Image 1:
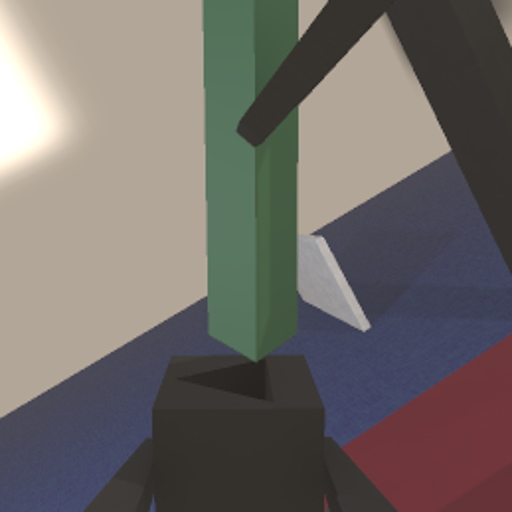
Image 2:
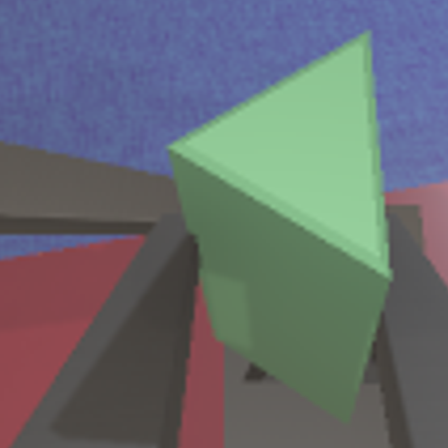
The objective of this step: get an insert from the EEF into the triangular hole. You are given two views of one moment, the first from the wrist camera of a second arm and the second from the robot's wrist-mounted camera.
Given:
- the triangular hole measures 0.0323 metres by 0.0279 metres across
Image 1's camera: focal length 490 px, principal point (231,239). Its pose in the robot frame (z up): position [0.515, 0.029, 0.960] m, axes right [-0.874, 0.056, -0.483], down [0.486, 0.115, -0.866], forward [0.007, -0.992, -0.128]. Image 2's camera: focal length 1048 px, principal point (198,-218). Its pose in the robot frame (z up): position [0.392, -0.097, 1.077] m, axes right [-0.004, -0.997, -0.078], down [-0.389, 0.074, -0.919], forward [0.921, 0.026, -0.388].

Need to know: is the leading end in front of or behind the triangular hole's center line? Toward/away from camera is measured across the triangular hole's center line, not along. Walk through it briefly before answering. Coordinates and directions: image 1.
Leading end at (253,345), triangular hole at (237,378)
Gap along the axis ≈ 11.8 mm
Pushed straight in, it lands at (254,386)
Its miss has a component of 7.7 px toward the viewer
Scale that way ≈ 1.41 px/mm
Offset = 7.7 / 1.41 = 5.5 mm
Final answer: in front
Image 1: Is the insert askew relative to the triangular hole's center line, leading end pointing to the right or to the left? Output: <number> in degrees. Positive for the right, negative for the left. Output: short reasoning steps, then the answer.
Leading end at (253,345)
50 mm back along its center line: (252,164)
If it were straight, that would be at (252,164)
The difference has a component of 0.0 px to the right
At about 3.74 px/mm, that's 0.0 / 3.74 = 0.0 mm
Its back end leans asin(0.0 / 50) = 0° that way
Final answer: 0
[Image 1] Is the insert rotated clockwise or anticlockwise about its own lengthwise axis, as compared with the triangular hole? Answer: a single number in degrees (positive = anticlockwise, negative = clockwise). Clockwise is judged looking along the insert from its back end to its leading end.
-30
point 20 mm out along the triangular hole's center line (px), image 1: (237,311)
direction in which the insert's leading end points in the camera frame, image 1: [0.01, 0.99, 0.12]
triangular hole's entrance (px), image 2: (328,326)
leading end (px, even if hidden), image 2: (300,339)
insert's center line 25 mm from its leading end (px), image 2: (301,304)
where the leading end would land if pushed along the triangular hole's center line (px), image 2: (299,353)
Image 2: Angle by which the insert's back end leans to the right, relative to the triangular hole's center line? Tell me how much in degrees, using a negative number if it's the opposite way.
0
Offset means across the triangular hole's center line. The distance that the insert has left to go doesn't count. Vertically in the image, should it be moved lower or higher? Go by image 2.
Higher
